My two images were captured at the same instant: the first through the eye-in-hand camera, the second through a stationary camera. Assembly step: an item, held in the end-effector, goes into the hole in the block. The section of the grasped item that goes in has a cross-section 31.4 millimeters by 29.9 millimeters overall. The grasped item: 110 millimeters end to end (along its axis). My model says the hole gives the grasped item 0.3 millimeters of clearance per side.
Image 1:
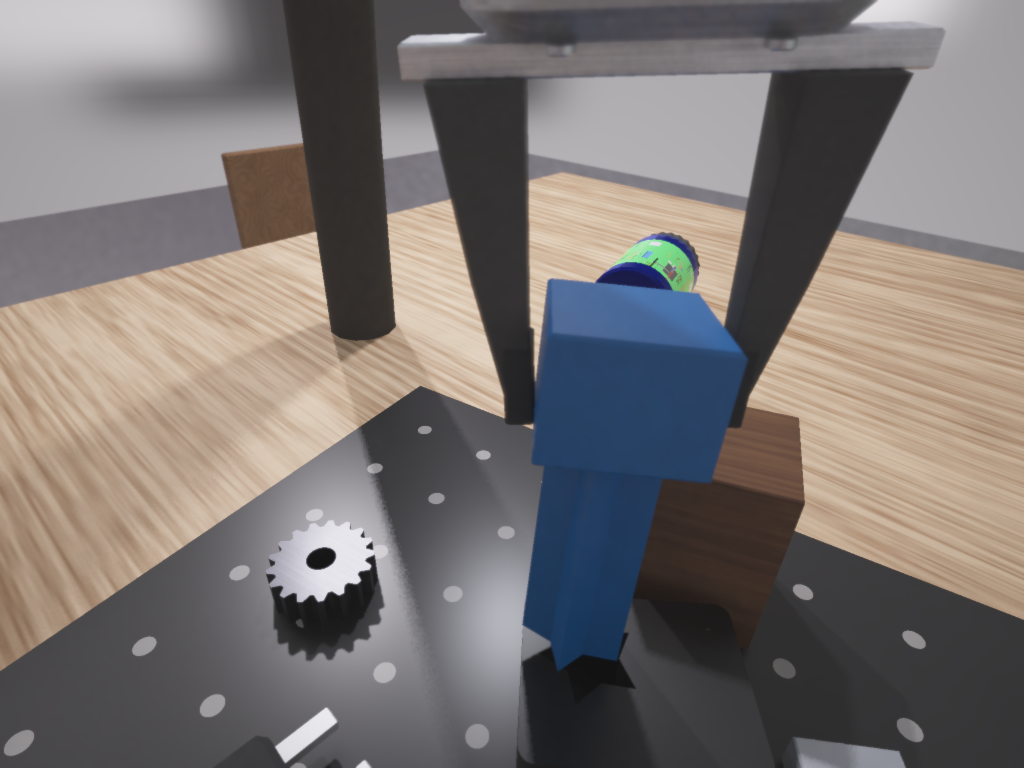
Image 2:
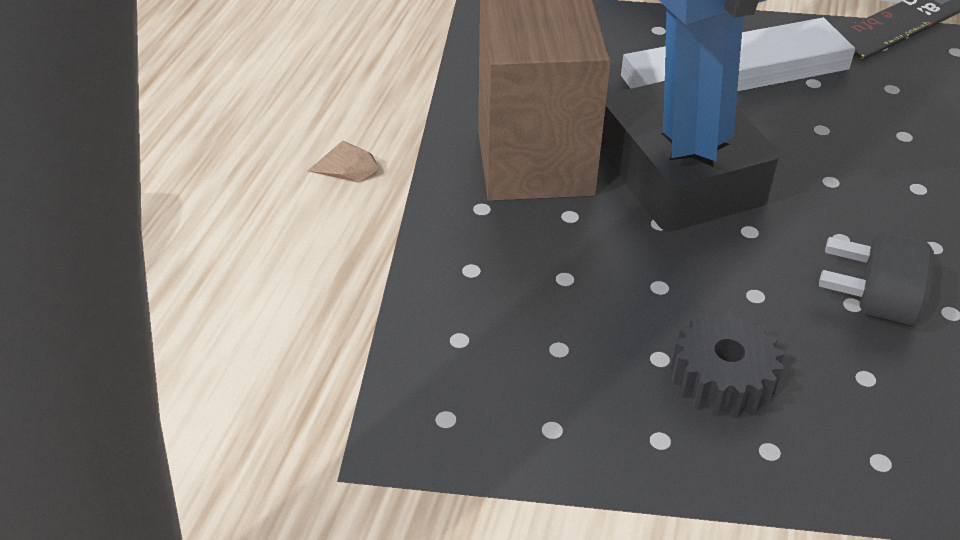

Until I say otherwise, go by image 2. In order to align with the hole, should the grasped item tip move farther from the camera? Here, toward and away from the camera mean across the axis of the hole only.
yes
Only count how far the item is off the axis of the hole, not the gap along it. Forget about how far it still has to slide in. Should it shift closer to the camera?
No
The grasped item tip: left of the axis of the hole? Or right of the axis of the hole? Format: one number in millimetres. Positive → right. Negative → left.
0.9
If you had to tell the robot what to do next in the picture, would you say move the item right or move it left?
I'd say move it left.
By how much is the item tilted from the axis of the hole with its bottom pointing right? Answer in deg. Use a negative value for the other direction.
6.1
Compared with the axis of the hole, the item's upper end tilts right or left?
left
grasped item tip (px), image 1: (572,630)
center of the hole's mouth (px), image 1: (590,656)
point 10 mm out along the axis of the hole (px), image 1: (593,637)
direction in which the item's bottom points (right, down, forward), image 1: [-0.09, 0.89, 0.45]
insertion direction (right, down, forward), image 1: [-0.03, 0.85, 0.53]
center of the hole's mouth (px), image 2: (694,145)
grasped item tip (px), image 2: (696,141)
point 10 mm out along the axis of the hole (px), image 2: (697,127)
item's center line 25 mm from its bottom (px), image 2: (699,95)
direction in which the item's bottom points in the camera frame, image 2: [0.09, 0.72, 0.69]
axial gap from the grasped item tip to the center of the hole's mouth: 7.9 mm
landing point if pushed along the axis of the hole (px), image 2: (694,155)
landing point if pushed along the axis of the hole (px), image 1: (570,645)
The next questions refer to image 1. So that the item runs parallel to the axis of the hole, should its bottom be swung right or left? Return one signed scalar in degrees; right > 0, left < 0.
2.4
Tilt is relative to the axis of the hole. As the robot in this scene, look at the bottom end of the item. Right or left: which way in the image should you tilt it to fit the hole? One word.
right
